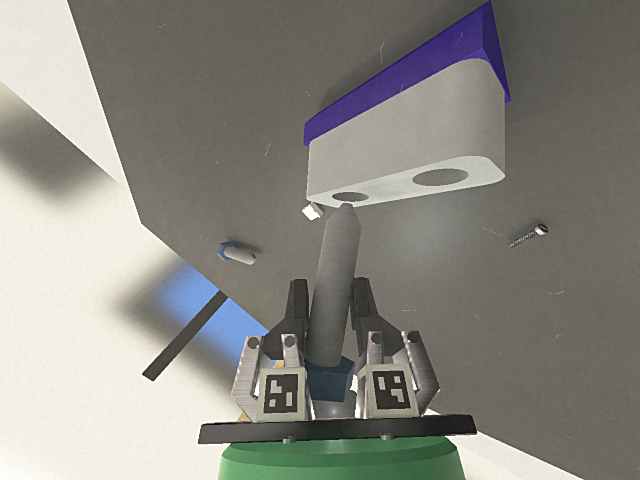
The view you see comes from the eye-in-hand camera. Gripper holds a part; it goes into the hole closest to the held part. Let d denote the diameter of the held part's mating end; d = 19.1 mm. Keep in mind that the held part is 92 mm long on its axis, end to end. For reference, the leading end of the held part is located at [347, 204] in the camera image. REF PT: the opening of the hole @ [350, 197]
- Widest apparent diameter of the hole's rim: 37 px
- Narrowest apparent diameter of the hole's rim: 10 px
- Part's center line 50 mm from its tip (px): [331, 297]
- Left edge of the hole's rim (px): [331, 196]
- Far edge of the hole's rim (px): [349, 201]
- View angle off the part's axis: 74.5°
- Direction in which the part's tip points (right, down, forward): [0.17, -0.98, 0.11]
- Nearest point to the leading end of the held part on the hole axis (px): [349, 205]
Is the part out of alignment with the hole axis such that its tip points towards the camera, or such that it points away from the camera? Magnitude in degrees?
Away, 2.2°
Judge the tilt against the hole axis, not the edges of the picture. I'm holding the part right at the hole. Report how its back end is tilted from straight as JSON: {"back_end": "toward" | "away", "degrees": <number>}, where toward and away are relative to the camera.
{"back_end": "toward", "degrees": 2.2}
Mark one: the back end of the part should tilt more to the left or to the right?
right
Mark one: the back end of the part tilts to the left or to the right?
left
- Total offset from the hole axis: 2.1 mm
